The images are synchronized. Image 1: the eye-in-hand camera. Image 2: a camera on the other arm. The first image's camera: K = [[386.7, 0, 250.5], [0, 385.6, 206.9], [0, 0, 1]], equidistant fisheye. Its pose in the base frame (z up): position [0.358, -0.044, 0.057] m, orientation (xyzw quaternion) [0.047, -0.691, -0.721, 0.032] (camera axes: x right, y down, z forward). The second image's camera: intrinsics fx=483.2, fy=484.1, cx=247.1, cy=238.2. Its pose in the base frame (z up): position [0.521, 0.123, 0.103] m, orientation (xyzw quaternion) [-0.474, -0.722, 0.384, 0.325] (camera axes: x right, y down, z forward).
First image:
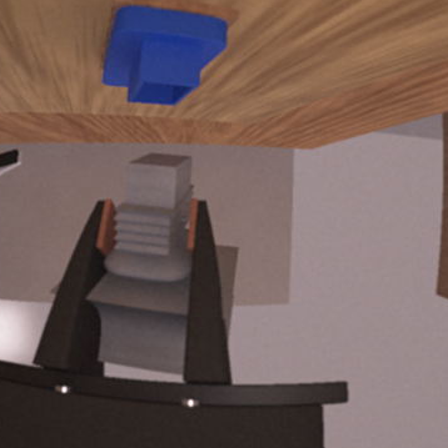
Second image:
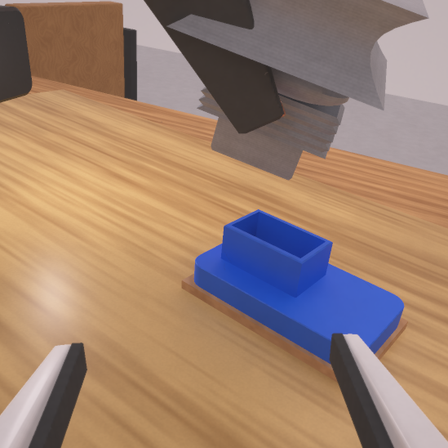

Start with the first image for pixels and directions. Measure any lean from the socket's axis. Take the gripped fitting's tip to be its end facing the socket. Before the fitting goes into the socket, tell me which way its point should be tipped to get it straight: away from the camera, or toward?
Away

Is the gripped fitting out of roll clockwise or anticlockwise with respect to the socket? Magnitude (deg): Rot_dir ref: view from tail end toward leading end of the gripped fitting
anticlockwise, 25°

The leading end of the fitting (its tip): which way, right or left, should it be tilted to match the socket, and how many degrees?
Left, 2°

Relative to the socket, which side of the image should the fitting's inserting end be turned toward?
Left

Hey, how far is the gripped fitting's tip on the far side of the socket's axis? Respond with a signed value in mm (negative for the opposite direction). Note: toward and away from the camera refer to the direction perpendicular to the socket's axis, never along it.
-12.9

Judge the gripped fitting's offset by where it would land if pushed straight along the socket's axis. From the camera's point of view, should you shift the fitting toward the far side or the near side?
The far side

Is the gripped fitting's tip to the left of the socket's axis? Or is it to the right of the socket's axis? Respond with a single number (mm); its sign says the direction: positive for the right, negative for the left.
1.8

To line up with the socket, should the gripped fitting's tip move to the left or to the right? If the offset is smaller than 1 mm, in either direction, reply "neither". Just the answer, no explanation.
left

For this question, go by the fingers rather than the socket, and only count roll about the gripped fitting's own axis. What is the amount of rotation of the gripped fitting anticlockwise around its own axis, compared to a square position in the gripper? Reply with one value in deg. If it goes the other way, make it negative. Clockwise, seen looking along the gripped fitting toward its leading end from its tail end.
1
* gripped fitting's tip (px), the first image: (162, 159)
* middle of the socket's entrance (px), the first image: (159, 94)
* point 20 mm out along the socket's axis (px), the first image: (157, 150)
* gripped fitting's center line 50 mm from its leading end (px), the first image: (157, 299)
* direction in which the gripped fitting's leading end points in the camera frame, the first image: [0.10, -0.96, -0.25]
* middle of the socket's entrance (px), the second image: (278, 233)
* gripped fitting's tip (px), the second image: (255, 156)
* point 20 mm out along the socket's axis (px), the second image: (286, 179)
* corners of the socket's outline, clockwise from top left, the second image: (231, 225), (259, 211), (325, 241), (300, 258)
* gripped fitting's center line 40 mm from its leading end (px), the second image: (296, 35)
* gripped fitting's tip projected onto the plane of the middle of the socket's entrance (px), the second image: (247, 220)
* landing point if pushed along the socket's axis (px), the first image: (165, 85)

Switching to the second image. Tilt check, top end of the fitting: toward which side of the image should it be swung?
Left

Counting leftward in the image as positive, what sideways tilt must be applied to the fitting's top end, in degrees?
11°
